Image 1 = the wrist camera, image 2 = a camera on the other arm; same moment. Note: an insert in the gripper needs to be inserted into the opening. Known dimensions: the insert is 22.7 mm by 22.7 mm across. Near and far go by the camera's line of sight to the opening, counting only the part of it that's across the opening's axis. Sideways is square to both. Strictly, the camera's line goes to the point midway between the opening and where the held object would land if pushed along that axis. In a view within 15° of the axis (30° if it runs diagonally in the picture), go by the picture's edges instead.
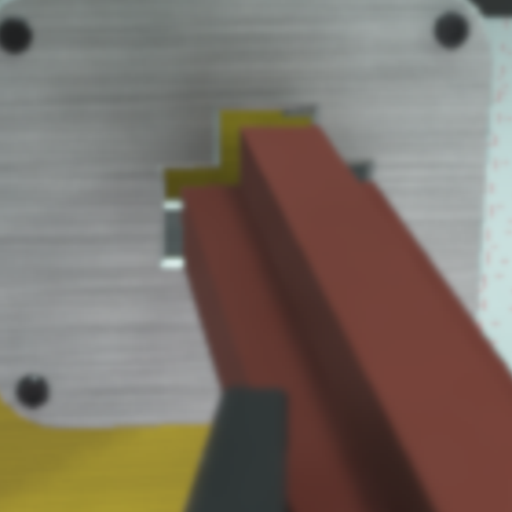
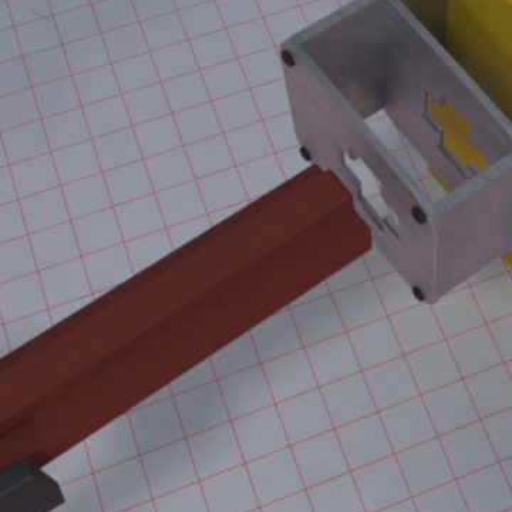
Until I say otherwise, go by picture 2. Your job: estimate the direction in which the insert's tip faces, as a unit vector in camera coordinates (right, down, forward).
[0.79, -0.54, 0.29]
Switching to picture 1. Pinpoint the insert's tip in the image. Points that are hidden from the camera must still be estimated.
(277, 221)
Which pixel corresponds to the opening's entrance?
(266, 213)
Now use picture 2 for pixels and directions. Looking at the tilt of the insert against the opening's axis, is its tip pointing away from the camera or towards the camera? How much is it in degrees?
Away, 0.2°
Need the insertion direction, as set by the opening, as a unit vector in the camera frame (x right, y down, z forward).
[0.79, -0.54, 0.29]
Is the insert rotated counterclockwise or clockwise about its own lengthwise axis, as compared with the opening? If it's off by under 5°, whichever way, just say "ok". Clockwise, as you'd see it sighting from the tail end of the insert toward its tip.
ok
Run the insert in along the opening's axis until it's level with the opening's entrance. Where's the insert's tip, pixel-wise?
(367, 190)
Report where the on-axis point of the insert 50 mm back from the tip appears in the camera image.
(162, 322)
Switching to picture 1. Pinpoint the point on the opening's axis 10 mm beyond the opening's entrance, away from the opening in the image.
(277, 236)
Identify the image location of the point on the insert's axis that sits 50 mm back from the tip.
(350, 368)
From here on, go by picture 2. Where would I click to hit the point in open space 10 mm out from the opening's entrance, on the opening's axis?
(332, 212)
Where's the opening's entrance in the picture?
(366, 190)
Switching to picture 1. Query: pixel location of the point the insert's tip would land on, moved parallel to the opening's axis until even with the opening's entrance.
(270, 206)
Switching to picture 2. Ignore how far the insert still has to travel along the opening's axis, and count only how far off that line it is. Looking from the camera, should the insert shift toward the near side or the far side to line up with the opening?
Far side
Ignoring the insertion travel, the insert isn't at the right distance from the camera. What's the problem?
It's too close to the camera.
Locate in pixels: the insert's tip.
(345, 204)
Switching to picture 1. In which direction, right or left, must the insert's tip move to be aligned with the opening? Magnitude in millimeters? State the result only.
Left, 0.8 mm
